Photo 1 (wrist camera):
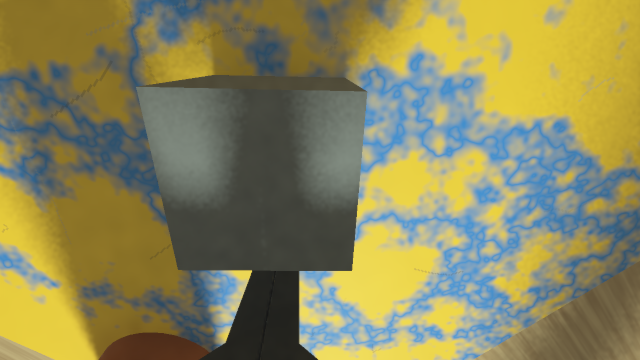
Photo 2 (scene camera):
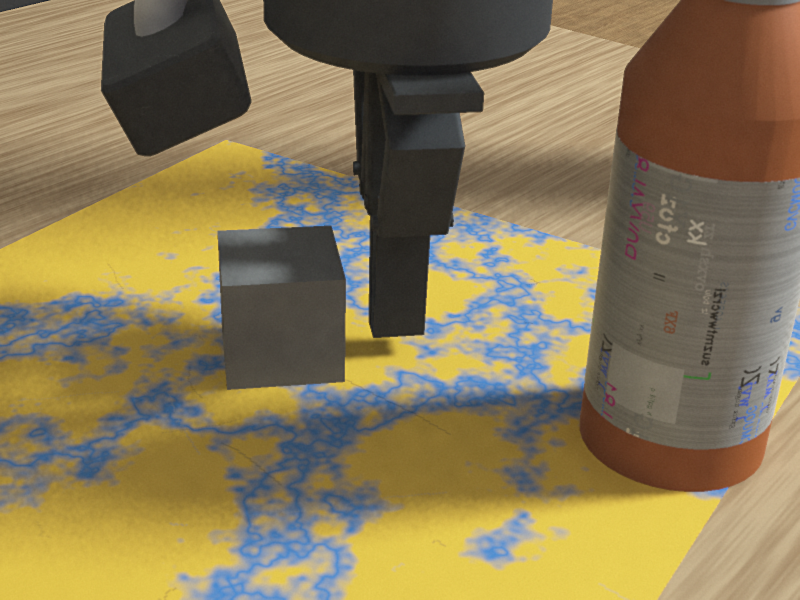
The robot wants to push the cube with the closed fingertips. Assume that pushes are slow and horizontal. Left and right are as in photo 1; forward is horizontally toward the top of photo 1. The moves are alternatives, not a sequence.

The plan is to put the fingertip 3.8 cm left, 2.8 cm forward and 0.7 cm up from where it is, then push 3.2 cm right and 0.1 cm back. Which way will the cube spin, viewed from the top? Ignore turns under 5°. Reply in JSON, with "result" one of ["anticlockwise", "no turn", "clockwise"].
{"result": "anticlockwise"}

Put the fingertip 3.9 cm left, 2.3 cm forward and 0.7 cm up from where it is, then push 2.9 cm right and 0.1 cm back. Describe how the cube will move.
It slides, and turns counterclockwise by about 15° (seen from above).

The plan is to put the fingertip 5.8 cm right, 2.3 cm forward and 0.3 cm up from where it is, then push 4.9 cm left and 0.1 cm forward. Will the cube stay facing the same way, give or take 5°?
No

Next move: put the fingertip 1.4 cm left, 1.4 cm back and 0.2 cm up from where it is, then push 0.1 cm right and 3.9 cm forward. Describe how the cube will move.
It slides, and turns clockwise by about 10° (seen from above).

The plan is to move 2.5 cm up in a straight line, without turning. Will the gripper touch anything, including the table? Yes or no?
No

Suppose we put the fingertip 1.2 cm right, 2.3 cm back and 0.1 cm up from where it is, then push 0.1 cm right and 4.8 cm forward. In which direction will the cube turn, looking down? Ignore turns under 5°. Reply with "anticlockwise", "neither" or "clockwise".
anticlockwise

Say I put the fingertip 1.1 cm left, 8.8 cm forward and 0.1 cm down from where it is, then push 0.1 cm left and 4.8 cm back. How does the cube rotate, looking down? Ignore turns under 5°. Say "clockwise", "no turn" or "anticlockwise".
anticlockwise

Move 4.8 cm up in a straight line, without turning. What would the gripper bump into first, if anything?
Nothing

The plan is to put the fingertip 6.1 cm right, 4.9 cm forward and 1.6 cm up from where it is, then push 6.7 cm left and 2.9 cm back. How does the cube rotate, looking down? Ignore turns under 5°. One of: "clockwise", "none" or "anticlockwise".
clockwise

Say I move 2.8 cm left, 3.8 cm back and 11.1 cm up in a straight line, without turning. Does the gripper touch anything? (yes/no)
no

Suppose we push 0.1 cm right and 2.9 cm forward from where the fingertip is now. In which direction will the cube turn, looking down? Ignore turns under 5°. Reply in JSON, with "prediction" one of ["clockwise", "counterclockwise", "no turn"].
{"prediction": "no turn"}

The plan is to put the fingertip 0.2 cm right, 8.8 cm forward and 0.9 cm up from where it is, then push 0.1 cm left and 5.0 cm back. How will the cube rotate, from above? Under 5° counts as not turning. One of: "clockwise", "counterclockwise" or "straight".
straight

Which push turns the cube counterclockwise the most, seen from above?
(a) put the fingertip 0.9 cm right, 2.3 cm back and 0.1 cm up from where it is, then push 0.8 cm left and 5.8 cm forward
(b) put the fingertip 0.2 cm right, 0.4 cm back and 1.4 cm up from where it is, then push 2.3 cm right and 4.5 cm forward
(b)

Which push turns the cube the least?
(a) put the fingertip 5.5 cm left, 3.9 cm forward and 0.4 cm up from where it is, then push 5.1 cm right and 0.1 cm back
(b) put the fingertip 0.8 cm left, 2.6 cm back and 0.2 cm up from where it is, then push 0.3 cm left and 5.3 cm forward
(a)
